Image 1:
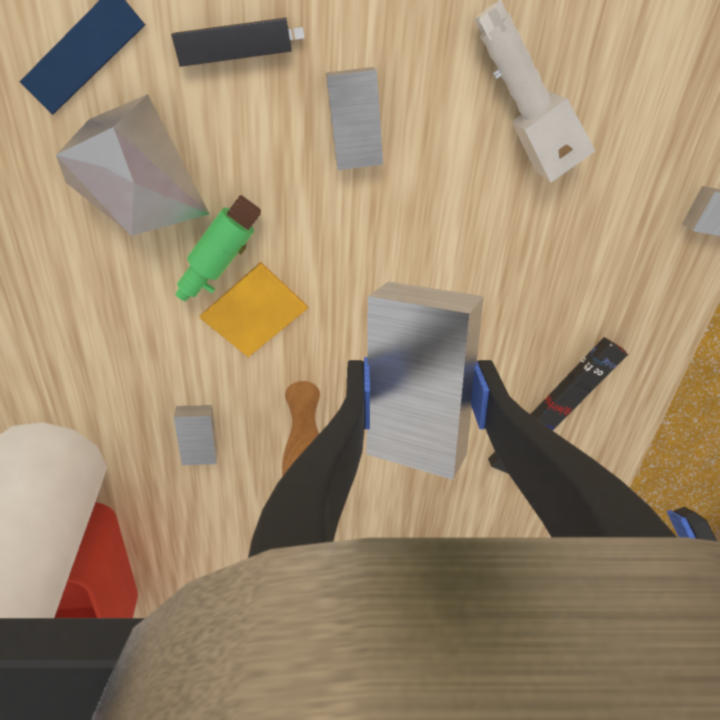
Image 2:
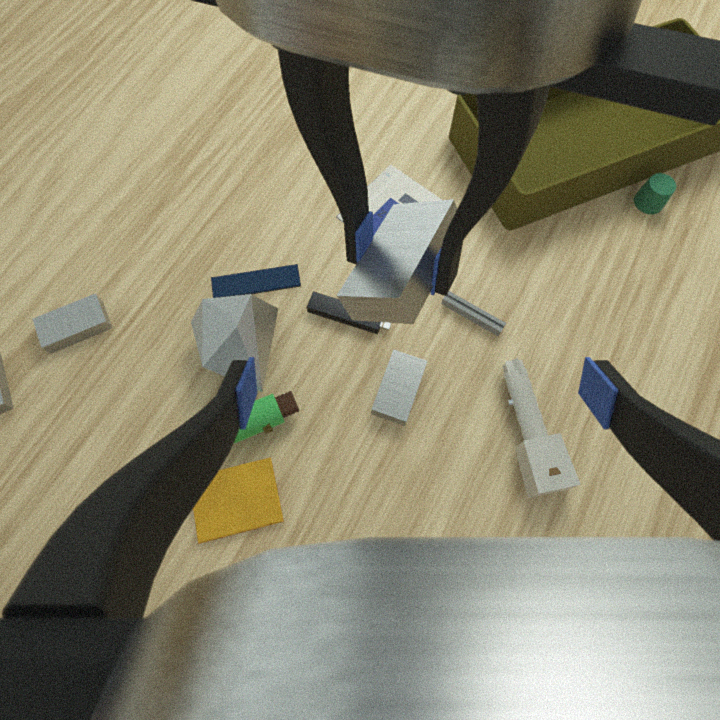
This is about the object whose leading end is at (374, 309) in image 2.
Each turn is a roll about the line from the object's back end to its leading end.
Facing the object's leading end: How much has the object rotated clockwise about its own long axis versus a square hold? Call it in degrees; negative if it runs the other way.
-26
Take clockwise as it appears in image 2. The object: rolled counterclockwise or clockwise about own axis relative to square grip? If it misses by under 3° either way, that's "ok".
counterclockwise
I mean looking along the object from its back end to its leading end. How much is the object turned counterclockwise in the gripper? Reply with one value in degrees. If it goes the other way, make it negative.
-26
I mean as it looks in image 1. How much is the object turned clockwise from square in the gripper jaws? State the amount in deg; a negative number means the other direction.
+26
